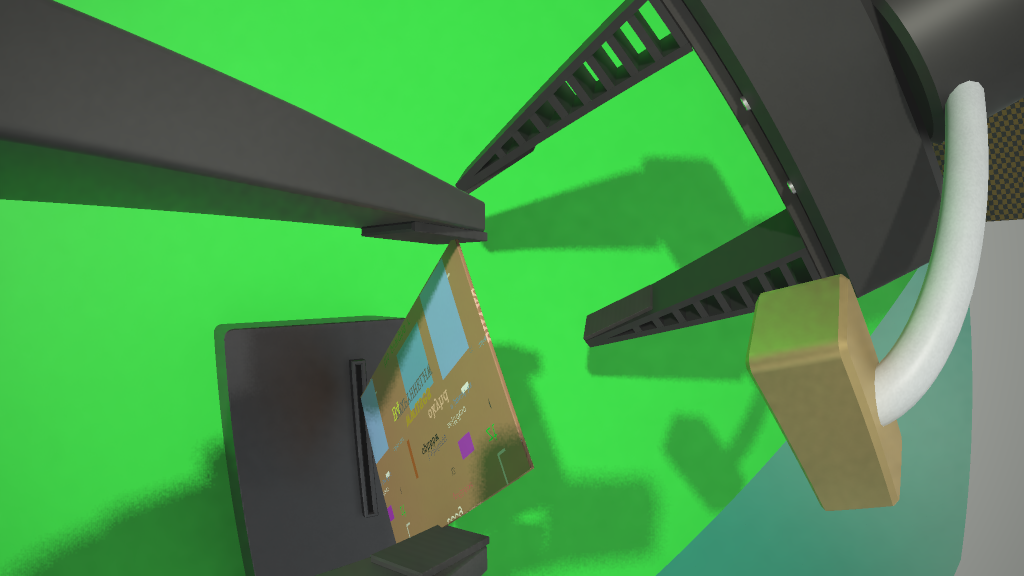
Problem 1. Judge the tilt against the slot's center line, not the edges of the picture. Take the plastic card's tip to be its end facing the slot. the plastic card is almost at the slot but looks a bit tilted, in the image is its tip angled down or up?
its tip is angled down.

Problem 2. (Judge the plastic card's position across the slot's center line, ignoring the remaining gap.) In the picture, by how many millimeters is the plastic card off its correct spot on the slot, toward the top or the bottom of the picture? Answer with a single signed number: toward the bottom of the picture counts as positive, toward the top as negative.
+5.1 mm

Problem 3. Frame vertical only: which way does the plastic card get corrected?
Toward the top

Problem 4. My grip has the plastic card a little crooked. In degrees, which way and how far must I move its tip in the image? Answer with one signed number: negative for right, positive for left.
2°

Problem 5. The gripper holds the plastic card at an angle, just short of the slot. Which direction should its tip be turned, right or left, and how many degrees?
Left, 2 degrees

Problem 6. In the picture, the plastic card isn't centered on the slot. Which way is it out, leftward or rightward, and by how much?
Leftward, 3.7 mm

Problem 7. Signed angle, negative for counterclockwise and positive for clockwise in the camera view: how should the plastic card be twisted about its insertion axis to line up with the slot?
-3°

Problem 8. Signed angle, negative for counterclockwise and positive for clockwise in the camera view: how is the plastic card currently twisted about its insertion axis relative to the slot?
3°
